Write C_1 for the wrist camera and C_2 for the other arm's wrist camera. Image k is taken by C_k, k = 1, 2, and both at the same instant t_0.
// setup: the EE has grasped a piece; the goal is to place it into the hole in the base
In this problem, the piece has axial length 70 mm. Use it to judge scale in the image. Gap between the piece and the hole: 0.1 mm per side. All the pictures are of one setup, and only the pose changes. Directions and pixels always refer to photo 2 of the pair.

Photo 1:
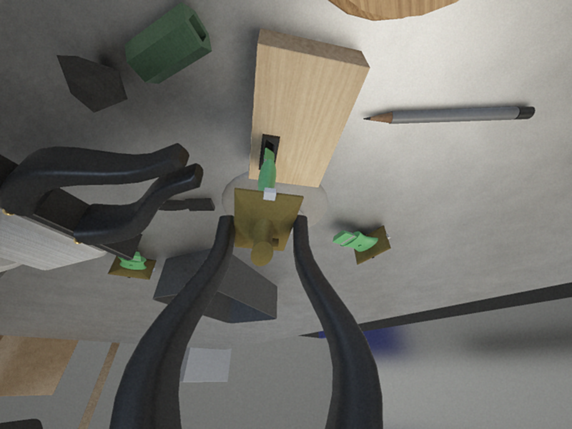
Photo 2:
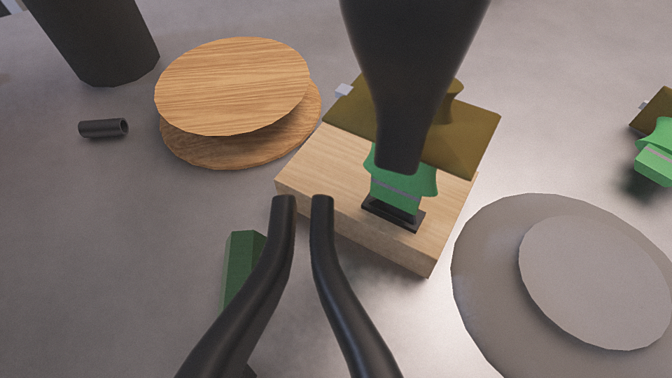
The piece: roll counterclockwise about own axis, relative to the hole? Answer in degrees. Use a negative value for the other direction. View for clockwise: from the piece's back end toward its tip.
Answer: 0
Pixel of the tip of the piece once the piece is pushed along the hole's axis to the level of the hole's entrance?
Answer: x=393, y=208

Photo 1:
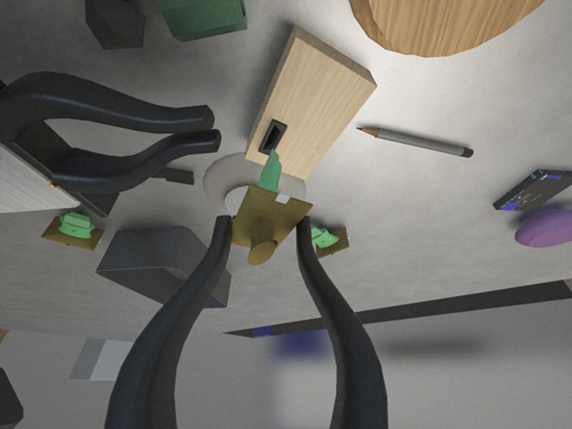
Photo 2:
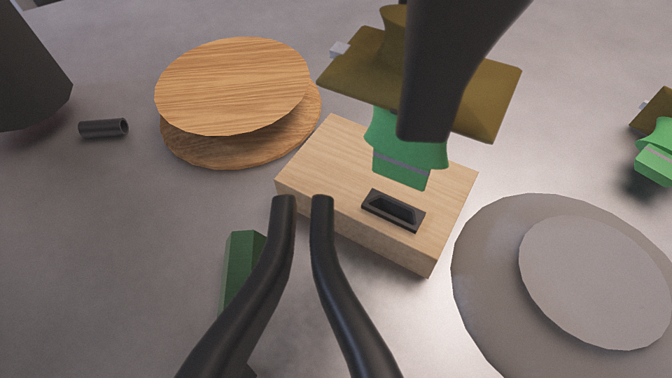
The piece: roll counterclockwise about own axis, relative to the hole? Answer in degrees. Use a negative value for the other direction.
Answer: 2
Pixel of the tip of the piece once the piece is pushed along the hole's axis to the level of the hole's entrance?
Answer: x=393, y=208

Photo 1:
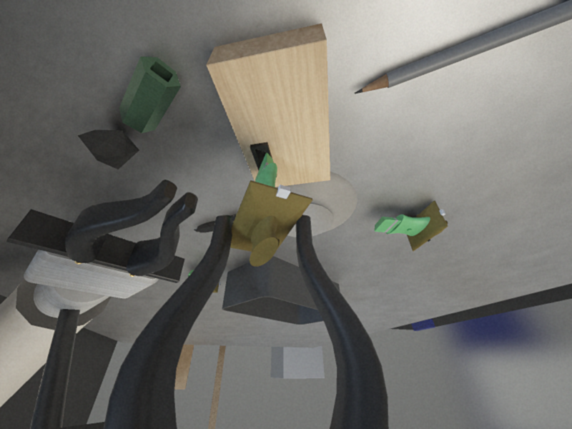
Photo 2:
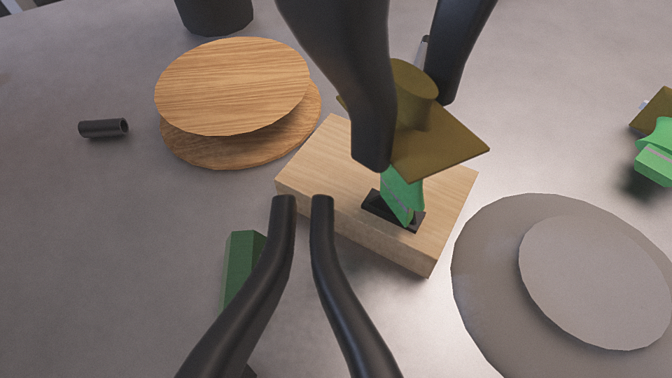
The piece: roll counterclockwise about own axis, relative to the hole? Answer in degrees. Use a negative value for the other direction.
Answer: -34
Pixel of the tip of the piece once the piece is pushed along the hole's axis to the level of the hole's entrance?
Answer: x=397, y=210

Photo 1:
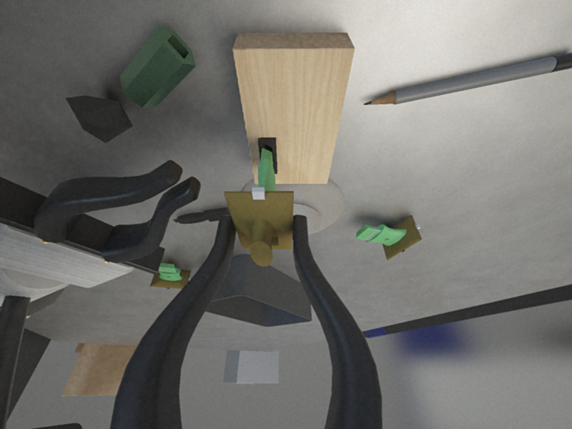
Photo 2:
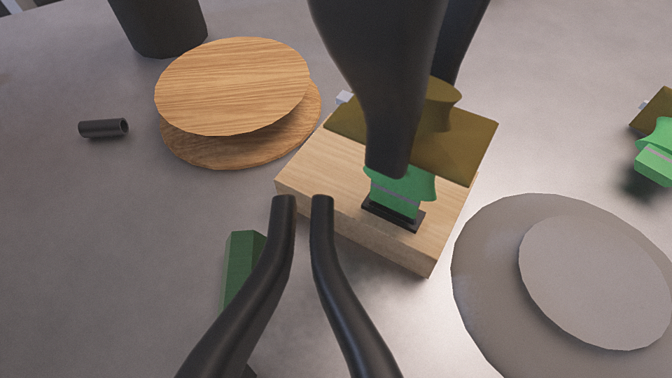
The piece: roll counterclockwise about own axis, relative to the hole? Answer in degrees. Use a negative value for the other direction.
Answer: 0
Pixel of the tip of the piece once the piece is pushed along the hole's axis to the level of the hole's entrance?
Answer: x=393, y=208

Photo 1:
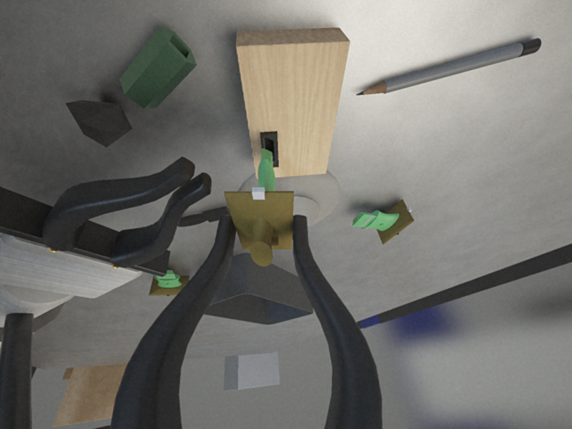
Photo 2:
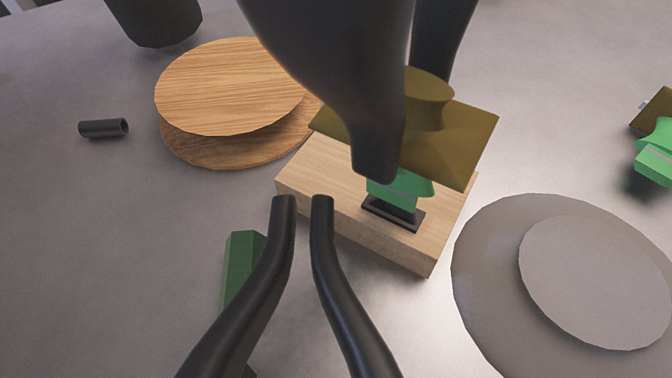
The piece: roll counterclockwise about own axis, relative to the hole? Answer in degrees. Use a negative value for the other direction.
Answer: 0
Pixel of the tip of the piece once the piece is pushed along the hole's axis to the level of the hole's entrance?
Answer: x=389, y=210
